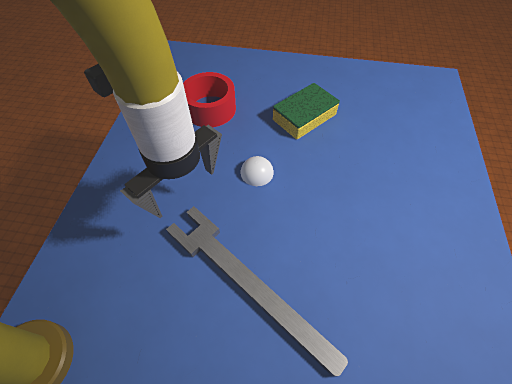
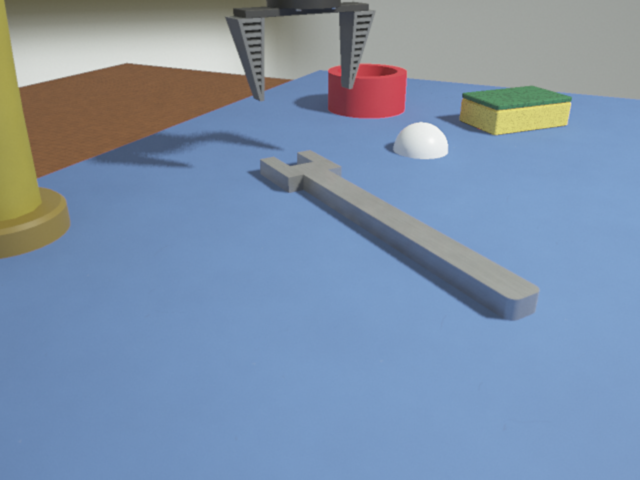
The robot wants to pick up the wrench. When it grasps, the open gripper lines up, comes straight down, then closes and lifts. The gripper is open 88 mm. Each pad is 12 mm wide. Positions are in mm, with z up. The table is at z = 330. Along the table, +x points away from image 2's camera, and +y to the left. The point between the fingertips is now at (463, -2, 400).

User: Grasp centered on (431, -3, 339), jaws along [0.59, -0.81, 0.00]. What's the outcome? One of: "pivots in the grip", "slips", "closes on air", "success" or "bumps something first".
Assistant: pivots in the grip
